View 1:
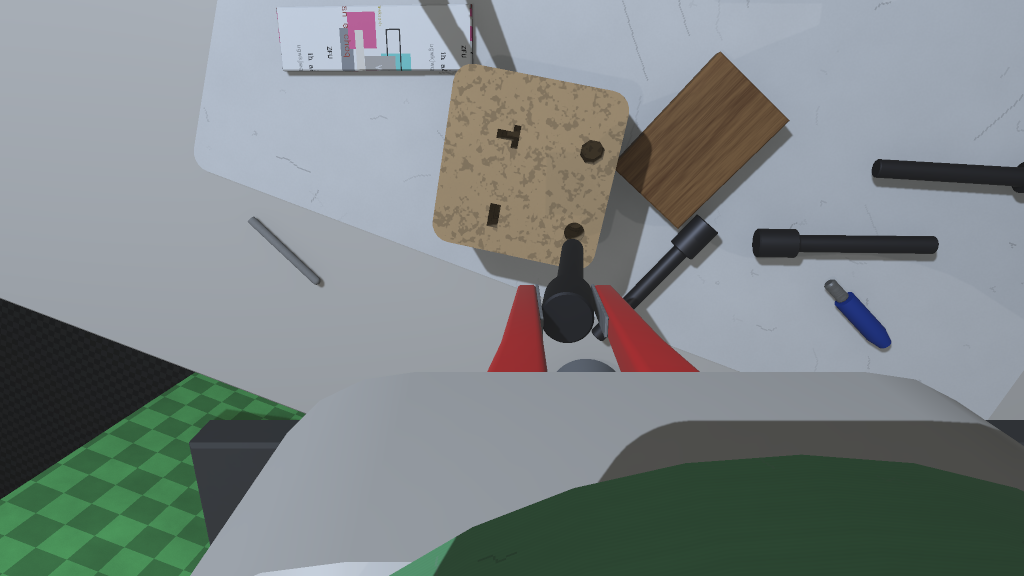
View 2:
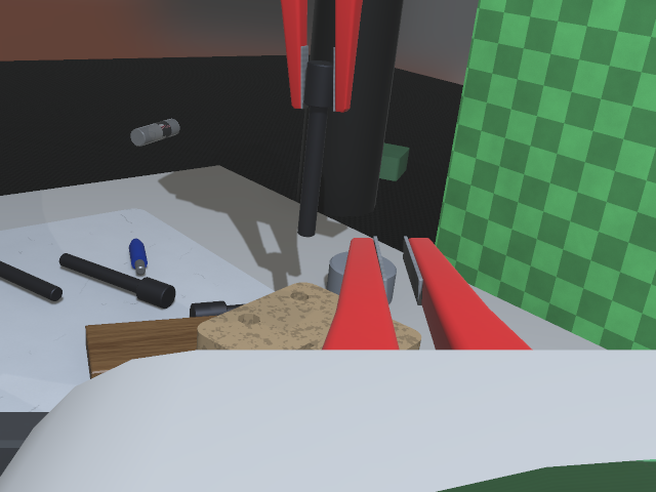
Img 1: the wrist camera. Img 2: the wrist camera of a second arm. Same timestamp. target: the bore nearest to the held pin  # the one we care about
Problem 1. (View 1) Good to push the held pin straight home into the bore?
Yes. It's lined up and straight, so guide it straight in.
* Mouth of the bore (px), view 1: (574, 232)
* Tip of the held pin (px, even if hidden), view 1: (572, 249)
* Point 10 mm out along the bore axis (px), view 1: (573, 237)
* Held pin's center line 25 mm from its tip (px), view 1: (571, 266)
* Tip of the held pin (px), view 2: (306, 234)
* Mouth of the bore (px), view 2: (299, 296)
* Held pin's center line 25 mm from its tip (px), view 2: (311, 179)
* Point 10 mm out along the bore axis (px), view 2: (301, 276)
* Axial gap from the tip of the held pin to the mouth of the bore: 31 mm
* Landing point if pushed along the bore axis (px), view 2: (299, 296)
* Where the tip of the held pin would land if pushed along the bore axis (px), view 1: (574, 232)

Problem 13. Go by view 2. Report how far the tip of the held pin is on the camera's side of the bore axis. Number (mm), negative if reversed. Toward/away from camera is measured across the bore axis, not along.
0

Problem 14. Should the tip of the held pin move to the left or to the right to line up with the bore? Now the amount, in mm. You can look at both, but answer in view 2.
0 mm
